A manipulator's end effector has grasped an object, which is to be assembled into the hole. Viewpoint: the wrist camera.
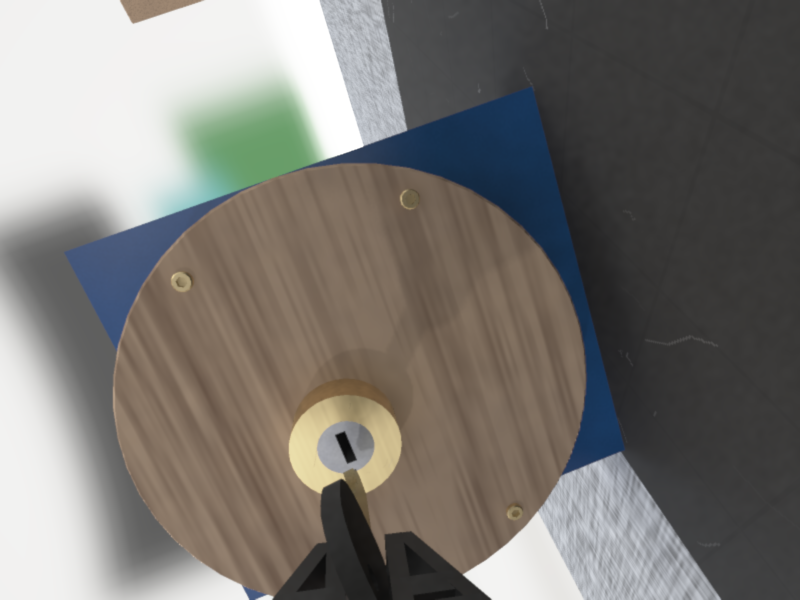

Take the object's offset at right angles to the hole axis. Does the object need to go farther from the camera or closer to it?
Closer to the camera, by 4.3 mm.

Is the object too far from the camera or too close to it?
Too far from the camera, by 4.3 mm.

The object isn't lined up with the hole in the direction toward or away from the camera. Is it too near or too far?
Too far

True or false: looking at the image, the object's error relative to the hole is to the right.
True

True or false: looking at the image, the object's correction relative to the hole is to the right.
False

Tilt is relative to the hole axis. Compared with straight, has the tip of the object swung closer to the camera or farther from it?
farther

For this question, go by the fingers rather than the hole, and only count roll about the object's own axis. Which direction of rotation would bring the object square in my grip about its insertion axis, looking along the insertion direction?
Clockwise

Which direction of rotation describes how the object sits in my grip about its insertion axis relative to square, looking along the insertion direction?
Counterclockwise

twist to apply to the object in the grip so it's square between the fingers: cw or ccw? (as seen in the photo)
cw

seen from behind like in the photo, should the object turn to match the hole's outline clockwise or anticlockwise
clockwise

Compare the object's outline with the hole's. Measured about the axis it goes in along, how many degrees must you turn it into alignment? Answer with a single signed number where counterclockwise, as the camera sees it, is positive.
-4 degrees

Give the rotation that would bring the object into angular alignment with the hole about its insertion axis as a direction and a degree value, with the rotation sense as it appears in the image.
clockwise 4 deg
